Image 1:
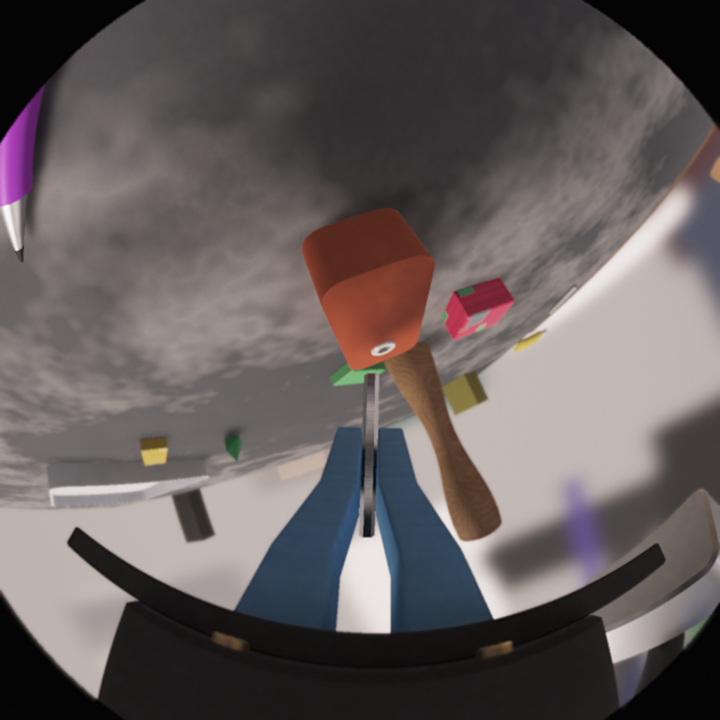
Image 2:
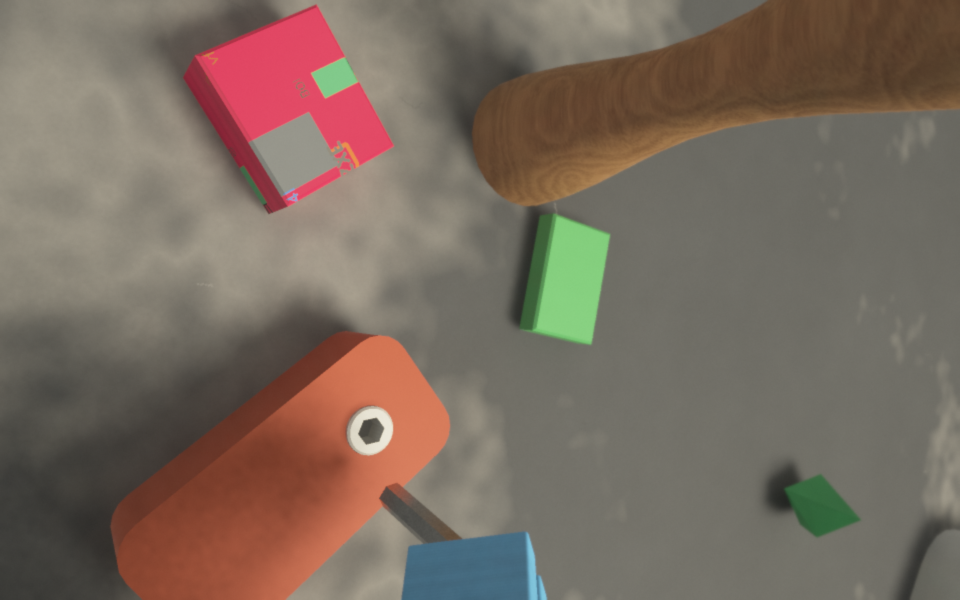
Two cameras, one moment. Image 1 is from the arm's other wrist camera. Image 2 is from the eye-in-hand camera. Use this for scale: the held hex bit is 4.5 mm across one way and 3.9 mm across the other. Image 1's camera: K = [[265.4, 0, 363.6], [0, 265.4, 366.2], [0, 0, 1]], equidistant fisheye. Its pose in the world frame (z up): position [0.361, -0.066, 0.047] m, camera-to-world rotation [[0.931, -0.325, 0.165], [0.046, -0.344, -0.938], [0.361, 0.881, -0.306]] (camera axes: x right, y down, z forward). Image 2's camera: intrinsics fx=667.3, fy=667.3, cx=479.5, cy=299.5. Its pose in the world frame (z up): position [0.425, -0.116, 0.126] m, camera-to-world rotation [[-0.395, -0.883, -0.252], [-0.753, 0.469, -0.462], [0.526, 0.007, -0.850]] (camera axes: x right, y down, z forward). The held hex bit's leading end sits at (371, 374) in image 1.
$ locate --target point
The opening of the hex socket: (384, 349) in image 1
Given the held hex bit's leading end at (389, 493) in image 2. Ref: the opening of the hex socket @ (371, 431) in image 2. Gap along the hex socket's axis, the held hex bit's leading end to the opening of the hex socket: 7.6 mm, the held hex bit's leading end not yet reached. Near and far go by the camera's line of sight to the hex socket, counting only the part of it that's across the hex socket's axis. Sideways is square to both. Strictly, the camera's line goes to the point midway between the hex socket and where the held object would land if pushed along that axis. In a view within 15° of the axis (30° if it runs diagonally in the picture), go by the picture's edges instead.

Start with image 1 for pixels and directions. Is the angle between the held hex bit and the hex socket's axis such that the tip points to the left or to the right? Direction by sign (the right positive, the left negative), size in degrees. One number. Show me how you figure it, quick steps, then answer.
Tip at (371, 374)
30 mm back along its center line: (368, 477)
If it were straight, that would be at (410, 469)
The difference has a component of 41.2 px to the left
At about 3.55 px/mm, that's 41.2 / 3.55 = 11.6 mm
Its rear end leans asin(11.6 / 30) = 23° that way, so its tip points to the right
Answer: 23

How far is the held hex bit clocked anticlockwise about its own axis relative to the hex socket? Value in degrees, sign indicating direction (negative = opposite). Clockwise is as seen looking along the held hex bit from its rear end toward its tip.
-4

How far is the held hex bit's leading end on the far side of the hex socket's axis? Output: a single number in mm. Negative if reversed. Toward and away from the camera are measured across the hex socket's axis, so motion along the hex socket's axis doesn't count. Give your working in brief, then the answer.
Image 1: tip at (371, 374), hex socket at (384, 349)
Image 2: tip at (389, 493), hex socket at (371, 431)
Let g be the gap along the axis, d the offset away from image 1's camera, and s the offset to the right in image 1
s ≈ -6.7 mm
In image 1 it looks 5.1 mm out along the axis: 0.94 g + 0.33 d + 0.01 s = 5.1
In image 2 it looks 7.9 mm across the axis (down is positive): -0.93 d - 0.36 s = 7.9
Solving: g = 7.6 mm, d = -5.9 mm
Answer: -5.9
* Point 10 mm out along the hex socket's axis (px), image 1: (396, 377)
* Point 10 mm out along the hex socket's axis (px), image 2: (395, 441)
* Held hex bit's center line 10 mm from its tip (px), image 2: (427, 527)
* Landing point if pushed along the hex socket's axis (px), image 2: (371, 482)
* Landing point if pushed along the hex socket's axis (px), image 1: (362, 352)
